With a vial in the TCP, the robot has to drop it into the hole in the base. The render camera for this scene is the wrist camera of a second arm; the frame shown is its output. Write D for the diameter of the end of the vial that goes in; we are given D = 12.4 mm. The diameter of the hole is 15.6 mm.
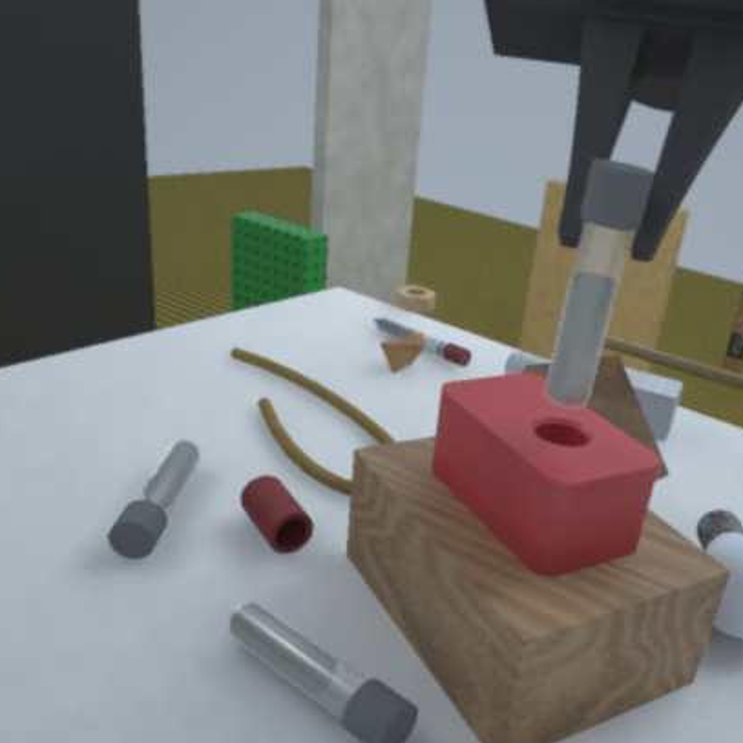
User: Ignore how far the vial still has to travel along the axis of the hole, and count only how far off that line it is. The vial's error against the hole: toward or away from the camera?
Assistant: Toward
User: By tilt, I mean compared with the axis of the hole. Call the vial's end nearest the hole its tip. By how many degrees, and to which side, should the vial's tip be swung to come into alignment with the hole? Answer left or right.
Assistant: 2 degrees, right
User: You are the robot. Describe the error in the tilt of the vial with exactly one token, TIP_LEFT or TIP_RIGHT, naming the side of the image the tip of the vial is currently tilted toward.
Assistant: TIP_LEFT
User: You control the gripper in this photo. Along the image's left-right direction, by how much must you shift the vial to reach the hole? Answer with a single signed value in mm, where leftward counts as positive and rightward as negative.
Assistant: -1.0 mm
